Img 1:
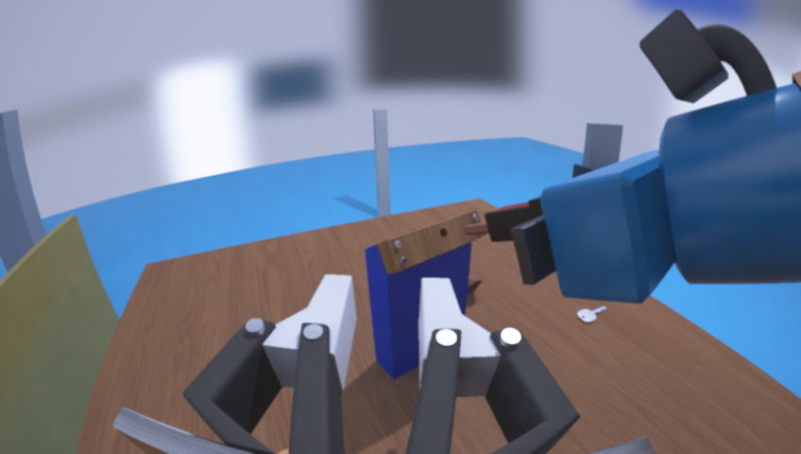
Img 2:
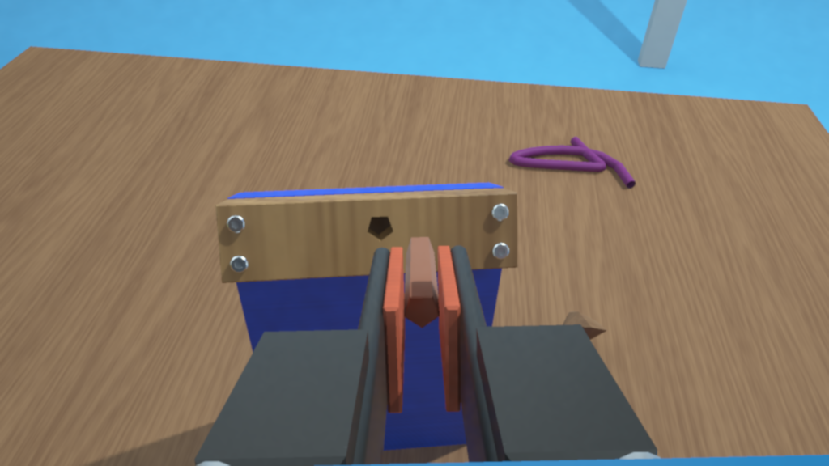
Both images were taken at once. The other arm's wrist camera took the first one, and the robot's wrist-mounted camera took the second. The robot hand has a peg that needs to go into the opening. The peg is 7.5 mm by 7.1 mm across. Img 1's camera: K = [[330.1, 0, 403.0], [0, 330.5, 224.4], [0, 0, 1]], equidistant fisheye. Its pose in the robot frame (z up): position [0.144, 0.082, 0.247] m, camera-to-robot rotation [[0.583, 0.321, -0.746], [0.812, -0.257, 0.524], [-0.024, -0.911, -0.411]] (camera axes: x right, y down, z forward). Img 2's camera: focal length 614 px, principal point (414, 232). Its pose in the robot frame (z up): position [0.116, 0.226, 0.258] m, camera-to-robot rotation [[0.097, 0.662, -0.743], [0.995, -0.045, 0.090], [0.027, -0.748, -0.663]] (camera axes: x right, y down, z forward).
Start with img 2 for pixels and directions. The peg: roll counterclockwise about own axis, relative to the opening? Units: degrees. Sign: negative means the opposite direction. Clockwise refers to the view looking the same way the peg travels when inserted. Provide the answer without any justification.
0
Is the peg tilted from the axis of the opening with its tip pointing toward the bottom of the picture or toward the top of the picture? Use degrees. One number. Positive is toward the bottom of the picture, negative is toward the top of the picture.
-8
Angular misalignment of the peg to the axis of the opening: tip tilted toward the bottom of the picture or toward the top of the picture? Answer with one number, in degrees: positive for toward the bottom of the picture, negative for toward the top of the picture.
-8
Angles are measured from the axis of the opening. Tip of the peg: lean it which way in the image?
Left
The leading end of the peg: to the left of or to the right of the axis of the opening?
Right
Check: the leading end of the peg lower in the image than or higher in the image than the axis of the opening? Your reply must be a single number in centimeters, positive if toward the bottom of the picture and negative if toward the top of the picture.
0.37
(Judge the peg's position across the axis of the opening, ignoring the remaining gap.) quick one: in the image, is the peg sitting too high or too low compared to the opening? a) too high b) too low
b
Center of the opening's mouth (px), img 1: (443, 232)
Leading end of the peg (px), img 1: (467, 230)
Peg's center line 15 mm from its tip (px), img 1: (480, 228)
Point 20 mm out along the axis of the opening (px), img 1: (460, 226)
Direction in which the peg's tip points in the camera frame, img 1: [-0.43, 0.08, 0.90]
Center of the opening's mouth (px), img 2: (380, 227)
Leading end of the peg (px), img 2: (420, 248)
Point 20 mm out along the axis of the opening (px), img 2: (383, 238)
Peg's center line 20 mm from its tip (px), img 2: (420, 273)
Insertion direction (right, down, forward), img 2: [-0.10, -0.15, 0.98]
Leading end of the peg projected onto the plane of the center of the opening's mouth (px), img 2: (414, 239)
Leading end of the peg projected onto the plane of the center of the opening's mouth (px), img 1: (455, 234)
